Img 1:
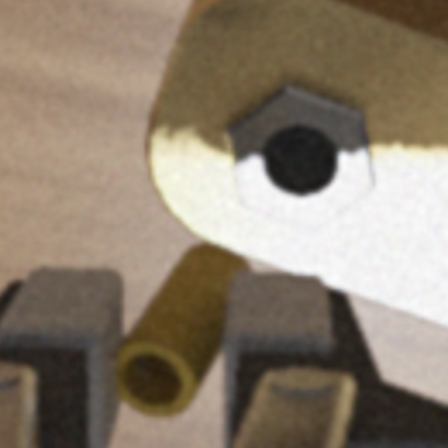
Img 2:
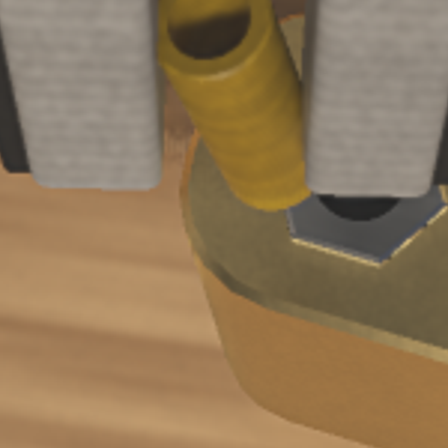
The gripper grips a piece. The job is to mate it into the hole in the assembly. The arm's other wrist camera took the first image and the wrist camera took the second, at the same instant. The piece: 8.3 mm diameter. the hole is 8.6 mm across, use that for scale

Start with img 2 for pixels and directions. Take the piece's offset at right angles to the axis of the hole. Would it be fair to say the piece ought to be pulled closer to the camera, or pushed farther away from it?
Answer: pushed

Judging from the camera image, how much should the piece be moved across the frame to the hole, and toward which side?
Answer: 7.1 mm toward the right

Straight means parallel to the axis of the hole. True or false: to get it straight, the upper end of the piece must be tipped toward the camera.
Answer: True

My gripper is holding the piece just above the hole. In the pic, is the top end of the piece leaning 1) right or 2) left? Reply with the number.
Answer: 2

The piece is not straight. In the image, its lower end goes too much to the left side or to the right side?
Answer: right
